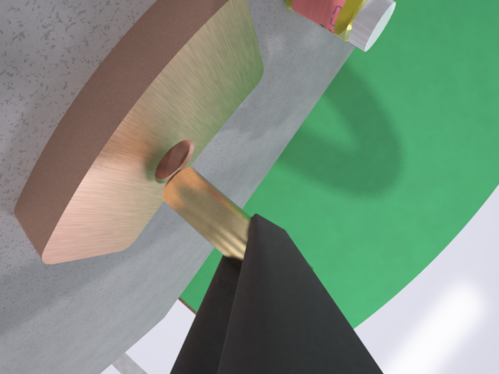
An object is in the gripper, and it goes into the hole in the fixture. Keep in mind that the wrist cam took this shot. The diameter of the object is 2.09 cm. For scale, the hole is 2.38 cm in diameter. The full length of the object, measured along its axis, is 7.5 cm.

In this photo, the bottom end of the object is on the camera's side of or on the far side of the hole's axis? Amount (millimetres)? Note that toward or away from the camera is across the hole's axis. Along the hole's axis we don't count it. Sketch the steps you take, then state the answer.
Tip at [175, 181], hole at [175, 162]
Gap along the axis ≈ 8.1 mm
Pushed straight in, it lands at [164, 171]
Its miss has a component of 1.7 px towards the camera
Scale that way ≈ 0.87 px/mm
Offset = 1.7 / 0.87 = 2.0 mm
=> Camera's side, 2.0 mm
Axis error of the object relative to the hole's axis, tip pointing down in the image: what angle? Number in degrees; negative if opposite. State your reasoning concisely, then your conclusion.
Tip at [175, 181]
30 mm back along its center line: [222, 223]
If it were straight, that would be at [222, 223]
The difference has a component of 0.0 px down in the image
At about 2.23 px/mm, that's 0.0 / 2.23 = 0.0 mm
Its back end leans asin(0.0 / 30) = 0° that way
=> 0
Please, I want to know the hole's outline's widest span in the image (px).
48 px
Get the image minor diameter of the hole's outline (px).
20 px
